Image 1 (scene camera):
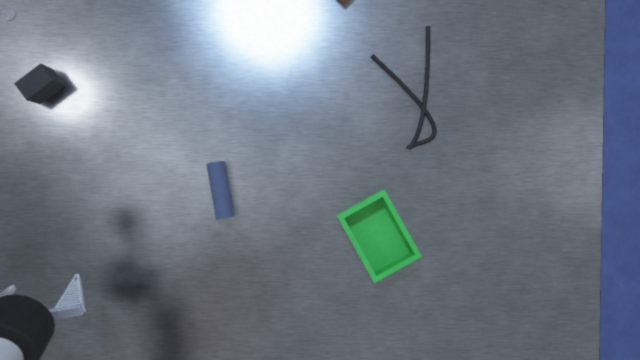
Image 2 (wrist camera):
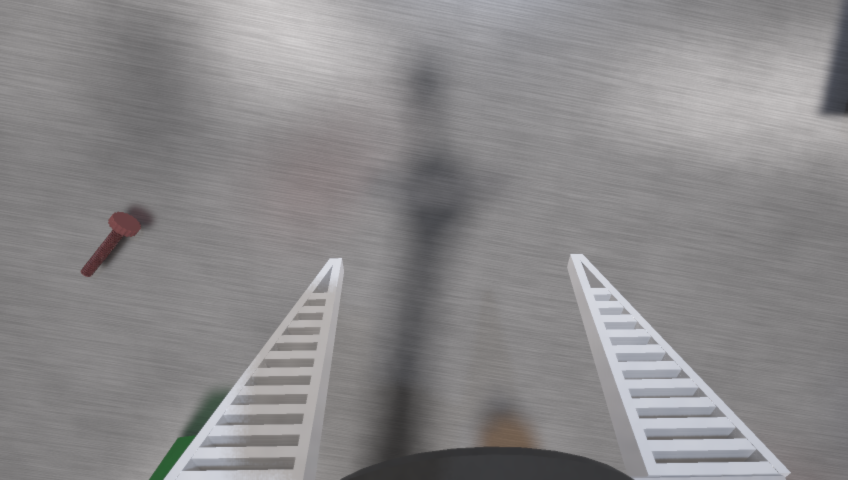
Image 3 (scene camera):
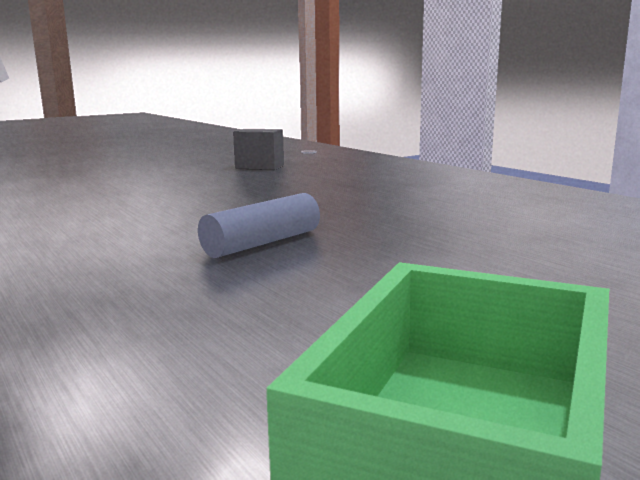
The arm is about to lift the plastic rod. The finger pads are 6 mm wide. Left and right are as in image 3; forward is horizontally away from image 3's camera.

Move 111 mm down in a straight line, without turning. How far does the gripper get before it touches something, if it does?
About 97 mm
